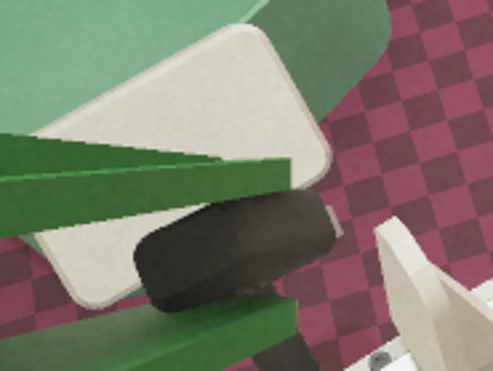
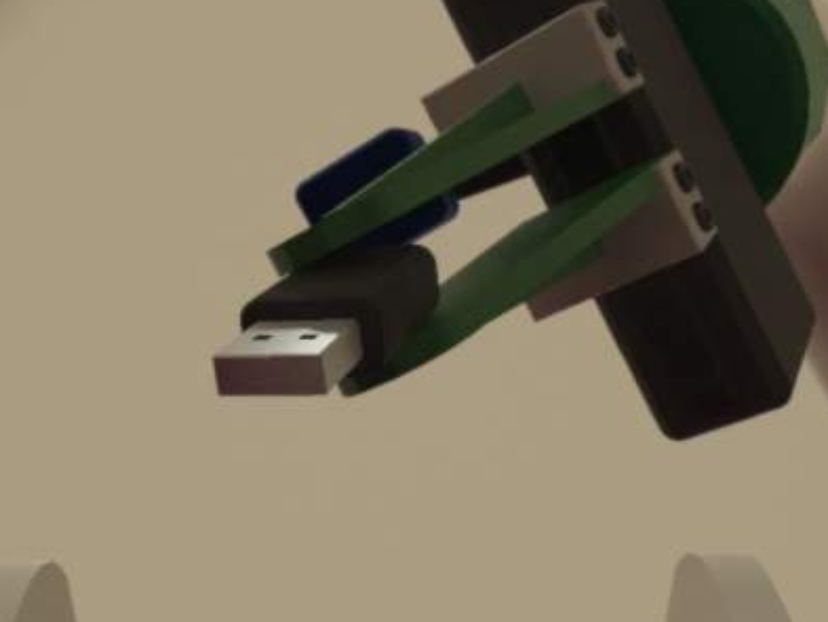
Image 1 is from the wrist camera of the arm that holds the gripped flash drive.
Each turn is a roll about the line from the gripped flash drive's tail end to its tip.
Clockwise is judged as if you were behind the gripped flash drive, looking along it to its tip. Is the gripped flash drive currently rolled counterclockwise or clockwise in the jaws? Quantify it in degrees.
23° counterclockwise
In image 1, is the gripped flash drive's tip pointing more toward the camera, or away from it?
away
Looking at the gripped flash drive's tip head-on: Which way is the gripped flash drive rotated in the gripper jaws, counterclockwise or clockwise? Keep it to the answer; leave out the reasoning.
clockwise
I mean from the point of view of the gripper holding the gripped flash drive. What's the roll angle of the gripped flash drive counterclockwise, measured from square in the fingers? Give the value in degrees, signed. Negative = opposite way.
23
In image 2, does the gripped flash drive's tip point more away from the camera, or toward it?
toward
